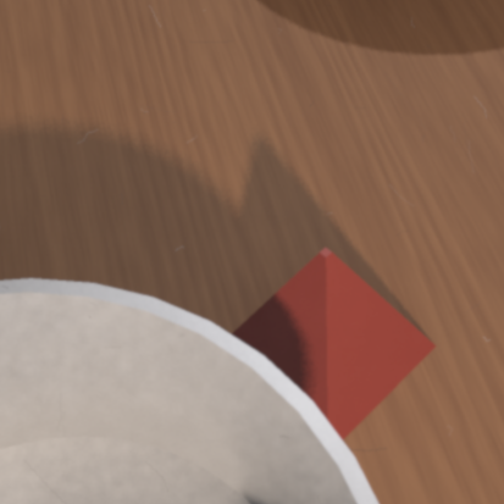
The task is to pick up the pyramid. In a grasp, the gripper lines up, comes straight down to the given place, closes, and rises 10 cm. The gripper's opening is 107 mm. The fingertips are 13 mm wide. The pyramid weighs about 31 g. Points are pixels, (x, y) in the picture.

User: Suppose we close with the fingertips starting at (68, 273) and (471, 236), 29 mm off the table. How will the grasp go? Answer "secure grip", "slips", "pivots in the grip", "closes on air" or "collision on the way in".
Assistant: slips
